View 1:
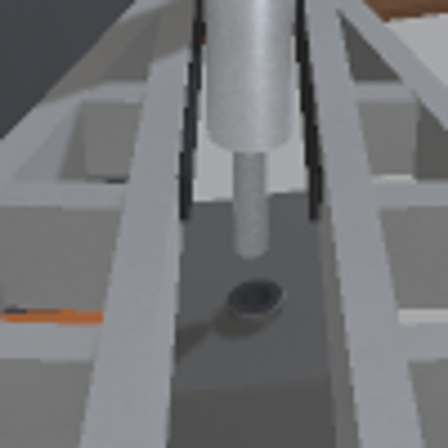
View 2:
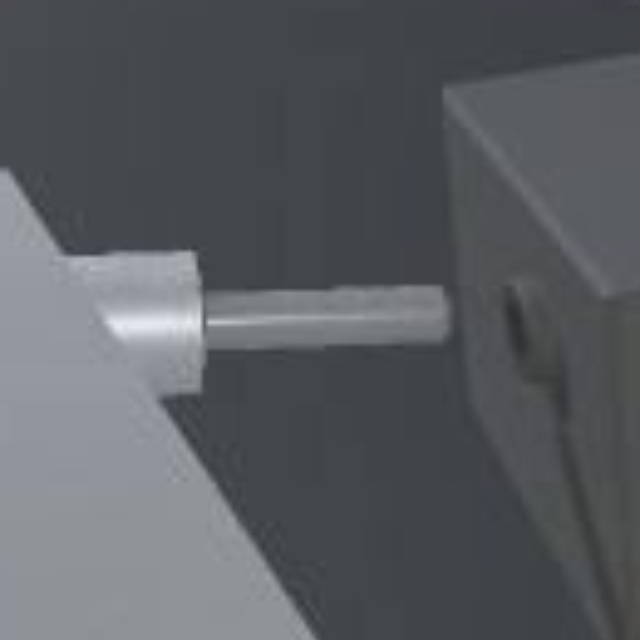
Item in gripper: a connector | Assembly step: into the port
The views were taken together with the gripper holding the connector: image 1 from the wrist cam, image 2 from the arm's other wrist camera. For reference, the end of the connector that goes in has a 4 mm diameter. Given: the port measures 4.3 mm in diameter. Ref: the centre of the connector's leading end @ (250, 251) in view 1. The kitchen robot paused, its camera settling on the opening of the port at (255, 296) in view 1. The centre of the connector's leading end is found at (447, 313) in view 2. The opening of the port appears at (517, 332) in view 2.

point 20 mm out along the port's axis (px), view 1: (230, 164)
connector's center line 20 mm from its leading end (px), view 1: (249, 116)
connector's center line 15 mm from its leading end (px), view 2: (236, 321)
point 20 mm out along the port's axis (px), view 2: (228, 378)
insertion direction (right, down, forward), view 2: [0.99, -0.17, -0.05]
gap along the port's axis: 3.7 mm
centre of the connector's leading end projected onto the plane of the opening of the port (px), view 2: (499, 304)
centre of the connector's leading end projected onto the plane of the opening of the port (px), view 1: (254, 273)
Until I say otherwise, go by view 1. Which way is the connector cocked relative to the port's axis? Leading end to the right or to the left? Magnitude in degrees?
8° left
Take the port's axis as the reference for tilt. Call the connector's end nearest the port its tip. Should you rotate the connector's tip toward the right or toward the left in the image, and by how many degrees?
Toward the right, 8°
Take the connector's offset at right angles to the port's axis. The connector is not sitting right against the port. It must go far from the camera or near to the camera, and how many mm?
Near to the camera, by 4.6 mm.
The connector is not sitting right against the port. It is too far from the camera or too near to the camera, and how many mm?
Too far from the camera, by 4.6 mm.
